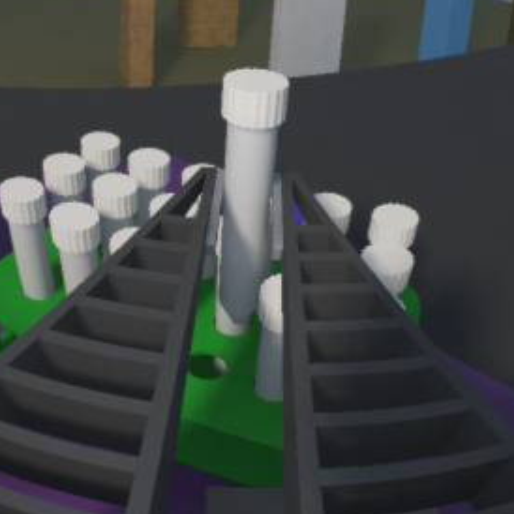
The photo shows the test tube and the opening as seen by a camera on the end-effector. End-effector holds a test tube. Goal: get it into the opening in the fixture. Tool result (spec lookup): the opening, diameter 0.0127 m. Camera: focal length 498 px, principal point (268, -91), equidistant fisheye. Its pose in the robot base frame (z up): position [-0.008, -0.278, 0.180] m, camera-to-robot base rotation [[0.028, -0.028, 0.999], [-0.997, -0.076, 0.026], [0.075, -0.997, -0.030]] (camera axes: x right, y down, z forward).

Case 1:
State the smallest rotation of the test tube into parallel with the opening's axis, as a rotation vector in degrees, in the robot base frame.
[0, 0, 0]
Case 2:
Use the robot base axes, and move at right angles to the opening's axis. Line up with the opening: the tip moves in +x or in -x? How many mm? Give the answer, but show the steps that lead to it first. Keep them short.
Move right ≈ -8.6 mm, along [0.06, -1.00, 0.00]
Move away from the camera ≈ -5.5 mm, along [1.00, 0.06, 0.00]
x: -8.6 × 0.06 + -5.5 × 1.0 = -6.0 mm
So: -x, 6.0 mm
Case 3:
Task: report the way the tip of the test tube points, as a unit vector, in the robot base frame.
[0.00, 0.00, -1.00]
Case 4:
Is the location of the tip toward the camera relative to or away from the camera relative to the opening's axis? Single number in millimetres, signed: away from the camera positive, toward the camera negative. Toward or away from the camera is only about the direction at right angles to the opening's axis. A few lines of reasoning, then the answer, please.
Tip at (237, 321), opening at (206, 364)
Gap along the axis ≈ 17.7 mm
Pushed straight in, it lands at (235, 353)
Its miss has a component of 12.6 px away from the camera
Scale that way ≈ 2.3 px/mm
Offset = 12.6 / 2.3 = 5.5 mm
So: 5.5
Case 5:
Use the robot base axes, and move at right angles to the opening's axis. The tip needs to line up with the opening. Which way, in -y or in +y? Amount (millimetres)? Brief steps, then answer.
Move right ≈ -8.6 mm, along [0.06, -1.00, 0.00]
Move away from the camera ≈ -5.5 mm, along [1.00, 0.06, 0.00]
y: -8.6 × -1.0 + -5.5 × 0.06 = 8.3 mm
So: +y, 8.3 mm
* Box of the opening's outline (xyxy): [185, 350, 227, 379]
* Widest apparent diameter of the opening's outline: 42 px
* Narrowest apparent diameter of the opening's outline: 30 px
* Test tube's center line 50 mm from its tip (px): (247, 194)
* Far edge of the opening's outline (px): (207, 350)
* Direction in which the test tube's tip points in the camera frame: [-0.08, 1.00, 0.03]
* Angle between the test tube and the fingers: 92°
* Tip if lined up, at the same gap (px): (207, 332)
